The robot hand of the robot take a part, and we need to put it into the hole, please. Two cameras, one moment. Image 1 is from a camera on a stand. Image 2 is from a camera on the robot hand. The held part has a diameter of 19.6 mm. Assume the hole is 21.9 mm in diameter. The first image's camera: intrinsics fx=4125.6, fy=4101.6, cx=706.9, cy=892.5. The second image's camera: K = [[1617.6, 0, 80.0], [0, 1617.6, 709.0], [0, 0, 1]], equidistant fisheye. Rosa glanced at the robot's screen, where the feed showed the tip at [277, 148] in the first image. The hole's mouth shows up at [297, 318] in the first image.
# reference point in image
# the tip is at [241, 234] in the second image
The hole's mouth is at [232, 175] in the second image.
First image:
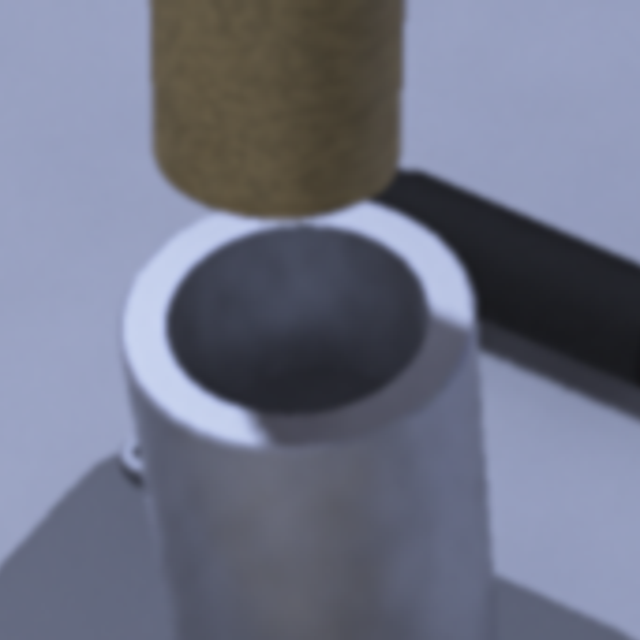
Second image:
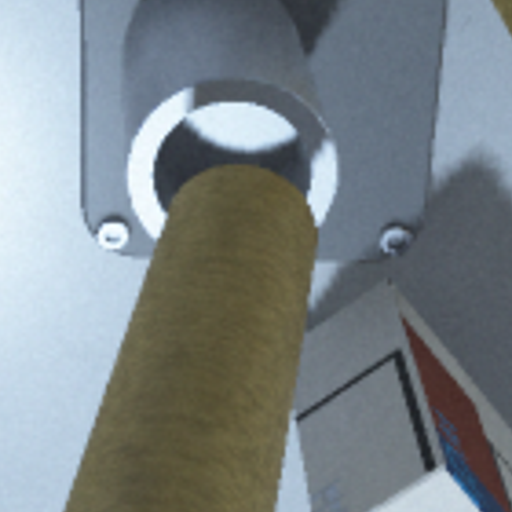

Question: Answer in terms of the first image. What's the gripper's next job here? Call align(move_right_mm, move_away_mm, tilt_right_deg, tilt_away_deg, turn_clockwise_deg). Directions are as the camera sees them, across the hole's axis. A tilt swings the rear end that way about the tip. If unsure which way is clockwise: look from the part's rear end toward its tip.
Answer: align(0.0, -0.1, -6, -8, 0)
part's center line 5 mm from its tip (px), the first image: [277, 95]
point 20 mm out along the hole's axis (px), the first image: [276, 140]
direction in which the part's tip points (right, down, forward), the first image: [-0.08, 0.70, 0.71]
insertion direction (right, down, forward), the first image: [0.00, 0.59, 0.81]
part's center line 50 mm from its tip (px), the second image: [188, 443]
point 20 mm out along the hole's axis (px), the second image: [242, 236]
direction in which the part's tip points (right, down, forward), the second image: [0.19, -0.66, 0.72]
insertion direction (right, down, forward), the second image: [0.02, -0.67, 0.74]
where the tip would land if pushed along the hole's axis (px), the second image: [231, 176]
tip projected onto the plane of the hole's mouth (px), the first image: [297, 316]
